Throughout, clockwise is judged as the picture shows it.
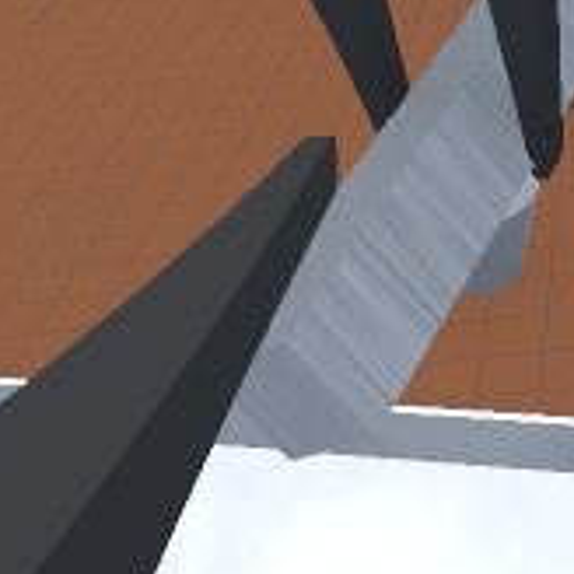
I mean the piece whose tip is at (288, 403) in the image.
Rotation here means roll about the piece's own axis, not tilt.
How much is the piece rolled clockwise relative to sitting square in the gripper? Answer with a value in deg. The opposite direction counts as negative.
-28
